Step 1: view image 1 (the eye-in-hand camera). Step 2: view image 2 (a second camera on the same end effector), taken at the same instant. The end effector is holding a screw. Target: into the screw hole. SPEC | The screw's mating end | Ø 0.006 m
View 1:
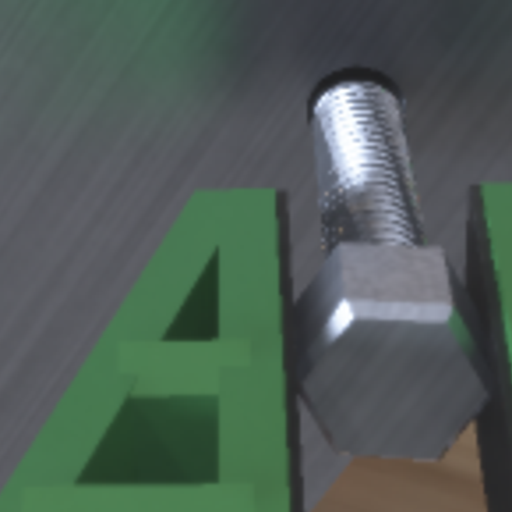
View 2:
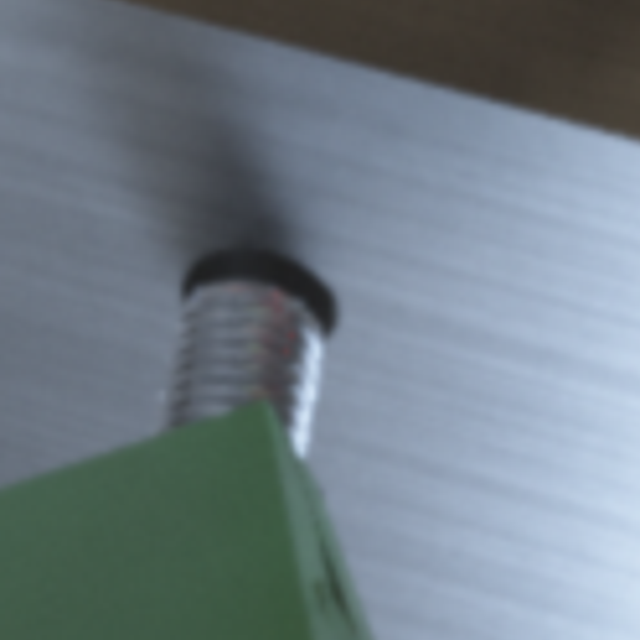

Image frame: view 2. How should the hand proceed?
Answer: It's lined up and straight, so guide it straight in.
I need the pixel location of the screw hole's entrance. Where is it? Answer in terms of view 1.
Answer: (356, 111)
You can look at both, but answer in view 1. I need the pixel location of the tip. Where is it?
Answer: (357, 119)
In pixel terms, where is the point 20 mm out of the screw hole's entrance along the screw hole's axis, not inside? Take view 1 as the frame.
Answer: (381, 296)
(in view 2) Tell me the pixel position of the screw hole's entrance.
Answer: (259, 302)
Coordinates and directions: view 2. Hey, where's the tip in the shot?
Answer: (251, 327)
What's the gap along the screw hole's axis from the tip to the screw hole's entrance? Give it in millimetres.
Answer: 1.3 mm
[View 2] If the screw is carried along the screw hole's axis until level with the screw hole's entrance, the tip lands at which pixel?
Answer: (256, 303)
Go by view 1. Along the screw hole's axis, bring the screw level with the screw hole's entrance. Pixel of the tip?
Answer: (356, 109)
